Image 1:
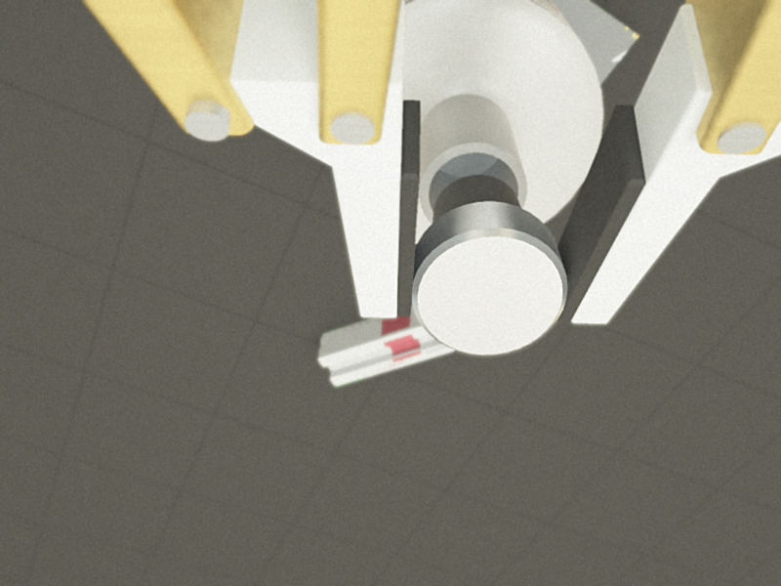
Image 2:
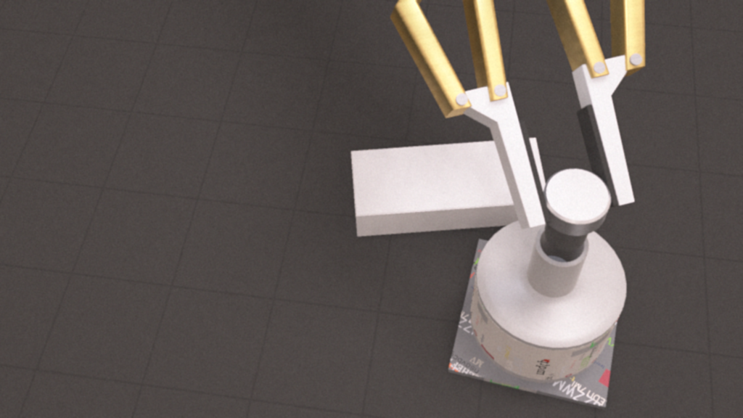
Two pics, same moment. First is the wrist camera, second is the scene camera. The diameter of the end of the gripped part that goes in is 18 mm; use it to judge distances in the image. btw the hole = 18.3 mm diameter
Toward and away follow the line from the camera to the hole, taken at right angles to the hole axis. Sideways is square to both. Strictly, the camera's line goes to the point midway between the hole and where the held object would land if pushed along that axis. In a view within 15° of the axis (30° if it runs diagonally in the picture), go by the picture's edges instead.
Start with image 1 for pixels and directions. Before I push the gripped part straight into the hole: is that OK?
Yes. It's lined up and straight, so push it straight in.
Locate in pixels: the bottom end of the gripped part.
[476, 214]
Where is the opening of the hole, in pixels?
[473, 194]
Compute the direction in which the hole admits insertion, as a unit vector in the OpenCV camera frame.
[0.02, -0.57, 0.82]
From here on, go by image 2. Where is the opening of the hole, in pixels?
[562, 243]
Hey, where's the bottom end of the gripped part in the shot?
[565, 232]
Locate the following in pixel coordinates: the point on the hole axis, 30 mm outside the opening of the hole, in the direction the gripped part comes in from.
[574, 203]
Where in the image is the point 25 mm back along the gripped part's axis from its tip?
[575, 198]
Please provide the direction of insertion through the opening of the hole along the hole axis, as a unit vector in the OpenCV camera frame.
[0.03, 0.54, 0.84]
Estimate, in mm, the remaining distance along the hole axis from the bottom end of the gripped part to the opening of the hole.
8.6 mm
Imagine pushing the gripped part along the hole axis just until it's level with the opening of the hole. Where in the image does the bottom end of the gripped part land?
[562, 243]
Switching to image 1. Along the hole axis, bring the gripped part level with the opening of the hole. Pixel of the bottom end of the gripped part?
[473, 194]
